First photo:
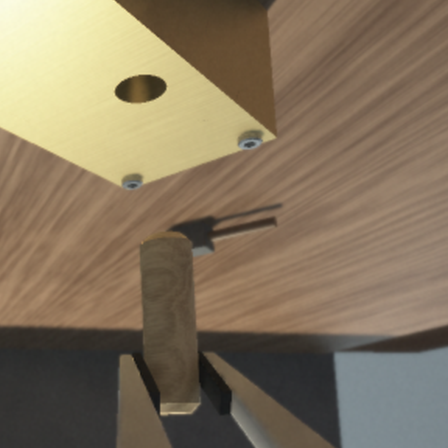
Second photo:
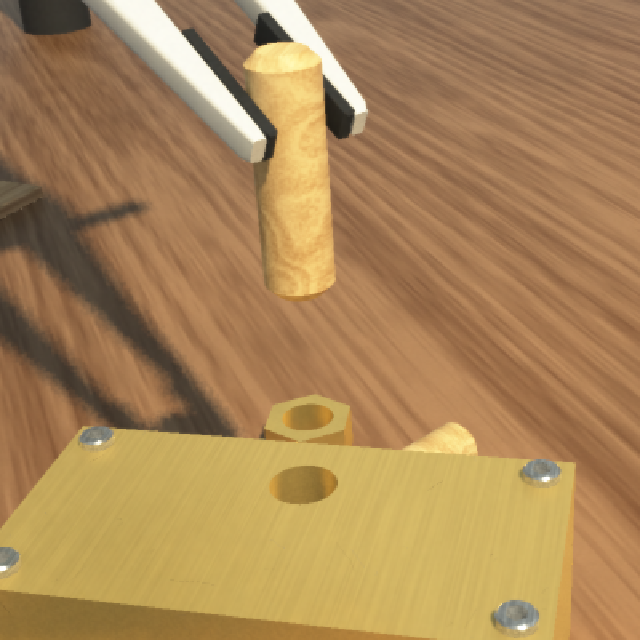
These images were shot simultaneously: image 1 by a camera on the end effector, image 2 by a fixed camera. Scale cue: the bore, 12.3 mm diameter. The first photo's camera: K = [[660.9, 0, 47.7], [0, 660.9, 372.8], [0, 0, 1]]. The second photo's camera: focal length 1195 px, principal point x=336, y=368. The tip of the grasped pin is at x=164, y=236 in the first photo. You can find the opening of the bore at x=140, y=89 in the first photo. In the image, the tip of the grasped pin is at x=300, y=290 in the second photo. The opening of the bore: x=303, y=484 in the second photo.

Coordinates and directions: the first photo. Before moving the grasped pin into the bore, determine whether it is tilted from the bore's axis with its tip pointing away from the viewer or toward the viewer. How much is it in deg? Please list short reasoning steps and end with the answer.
If it were straight, the grasped pin would be seen about 72° from end-on
It's seen about 73° from end-on
Its rear end leans 73 - 72 = 1° away from the viewer, so its tip points toward the viewer
Final answer: 1° toward
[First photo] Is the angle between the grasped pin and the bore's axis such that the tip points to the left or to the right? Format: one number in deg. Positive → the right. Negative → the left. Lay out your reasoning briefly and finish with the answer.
Tip at x=164, y=236
30 mm back along its center line: x=171, y=367
If it were straight, that would be at x=171, y=367
The difference has a component of 0.4 px to the left
At about 4.58 px/mm, that's 0.4 / 4.58 = 0.1 mm
Its rear end leans asin(0.1 / 30) = 0° that way
Final answer: 0
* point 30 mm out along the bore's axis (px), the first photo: x=146, y=211
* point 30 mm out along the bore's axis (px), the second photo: x=288, y=334
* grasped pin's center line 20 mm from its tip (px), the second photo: x=291, y=176
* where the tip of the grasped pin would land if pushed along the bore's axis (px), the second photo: x=317, y=474
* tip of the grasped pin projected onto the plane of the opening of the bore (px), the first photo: x=157, y=86
